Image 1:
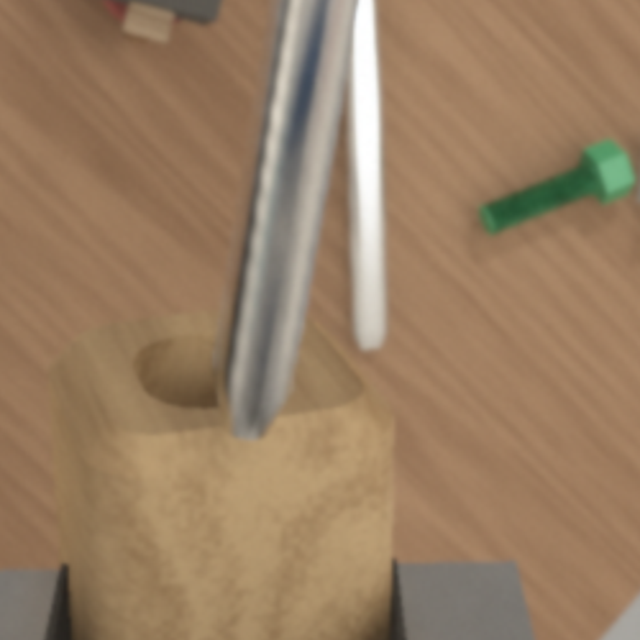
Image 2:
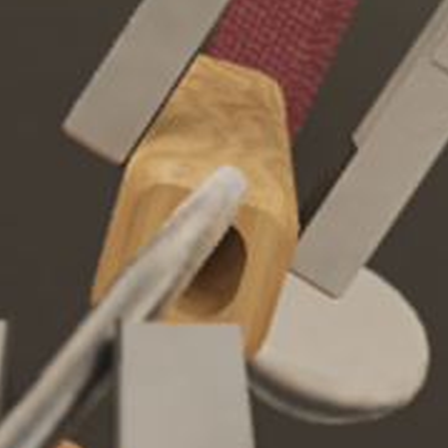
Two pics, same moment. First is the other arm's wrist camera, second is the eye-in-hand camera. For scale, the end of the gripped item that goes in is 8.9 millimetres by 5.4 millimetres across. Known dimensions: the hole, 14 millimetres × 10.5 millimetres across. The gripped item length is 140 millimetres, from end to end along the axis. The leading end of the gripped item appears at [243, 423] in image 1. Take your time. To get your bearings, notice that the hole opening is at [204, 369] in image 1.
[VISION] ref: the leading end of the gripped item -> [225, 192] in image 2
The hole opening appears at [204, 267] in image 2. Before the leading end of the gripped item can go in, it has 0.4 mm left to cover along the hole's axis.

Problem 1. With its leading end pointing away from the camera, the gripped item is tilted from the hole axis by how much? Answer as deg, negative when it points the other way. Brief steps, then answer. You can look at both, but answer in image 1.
If it were straight, the gripped item would be seen about 63° from end-on
It's seen about 65° from end-on
Its tail end leans 65 - 63 = 2° farther from the camera, so its leading end points closer to the camera
=> -2

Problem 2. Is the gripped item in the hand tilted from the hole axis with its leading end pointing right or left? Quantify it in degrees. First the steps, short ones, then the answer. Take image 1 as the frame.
Leading end at [243, 423]
20 mm back along its center line: [287, 163]
If it were straight, that would be at [239, 161]
The difference has a component of 48.2 px right
At about 14.51 px/mm, that's 48.2 / 14.51 = 3.3 mm
Its tail end leans asin(3.3 / 20) = 9° that way, so its leading end points left
=> 9 degrees left

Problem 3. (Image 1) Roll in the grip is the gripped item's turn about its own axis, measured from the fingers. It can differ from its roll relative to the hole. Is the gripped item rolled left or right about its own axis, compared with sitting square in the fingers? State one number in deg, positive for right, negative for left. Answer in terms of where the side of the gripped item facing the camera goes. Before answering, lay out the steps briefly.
Across its leading end, its midline runs from [221, 421] to [265, 424]
Square in the fingers, that would run from [224, 425] to [262, 420]
So it's rolled about 22° left
=> -22

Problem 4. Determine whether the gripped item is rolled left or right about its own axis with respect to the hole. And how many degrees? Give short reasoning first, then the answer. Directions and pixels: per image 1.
Across its leading end, its midline runs from [221, 421] to [265, 424]
Matched to the hole, that would run from [222, 423] to [264, 423]
So it's rolled about 7° left
=> 7 degrees left

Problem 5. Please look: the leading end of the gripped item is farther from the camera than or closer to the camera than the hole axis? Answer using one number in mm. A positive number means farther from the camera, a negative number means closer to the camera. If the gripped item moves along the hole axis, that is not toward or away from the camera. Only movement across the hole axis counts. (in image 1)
-10.4

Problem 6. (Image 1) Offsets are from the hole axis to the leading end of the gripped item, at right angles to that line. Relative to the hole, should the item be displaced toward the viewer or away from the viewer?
Away from the viewer
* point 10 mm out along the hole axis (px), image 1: [201, 250]
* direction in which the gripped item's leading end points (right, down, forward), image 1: [-0.18, 0.94, 0.28]
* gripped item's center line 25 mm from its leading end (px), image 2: [189, 236]
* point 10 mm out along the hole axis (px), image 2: [202, 293]
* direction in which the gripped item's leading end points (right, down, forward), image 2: [0.13, -0.08, 0.99]
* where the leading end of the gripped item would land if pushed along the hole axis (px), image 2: [225, 191]
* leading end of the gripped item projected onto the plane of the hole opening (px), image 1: [243, 428]
